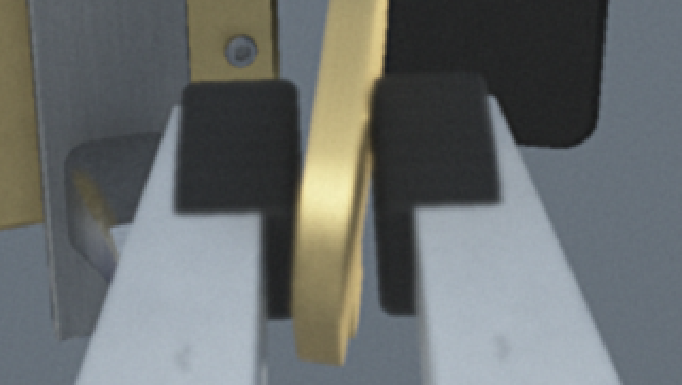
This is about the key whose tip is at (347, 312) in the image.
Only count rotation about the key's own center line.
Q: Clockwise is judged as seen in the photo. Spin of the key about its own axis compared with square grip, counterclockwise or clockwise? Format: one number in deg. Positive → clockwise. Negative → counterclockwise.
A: 10
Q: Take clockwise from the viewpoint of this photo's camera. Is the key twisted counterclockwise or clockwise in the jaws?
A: Clockwise
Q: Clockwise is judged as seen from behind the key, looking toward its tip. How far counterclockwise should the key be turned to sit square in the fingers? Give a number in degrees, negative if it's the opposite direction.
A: 10
